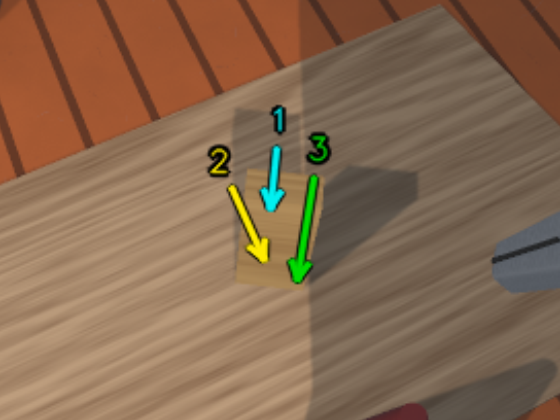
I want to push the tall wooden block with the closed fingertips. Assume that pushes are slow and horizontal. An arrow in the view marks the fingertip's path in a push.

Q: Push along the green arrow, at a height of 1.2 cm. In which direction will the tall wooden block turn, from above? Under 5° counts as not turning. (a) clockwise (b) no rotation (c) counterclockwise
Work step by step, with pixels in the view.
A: The push goes from [314, 178] to [297, 279].
In the view, it goes mostly down.
The center of mass is at [276, 233]. Projected to the push's height, it's at [272, 261].
The push's line passes right of the center of mass.
Pushing down, right of the center of mass, turns it clockwise.
Answer: a
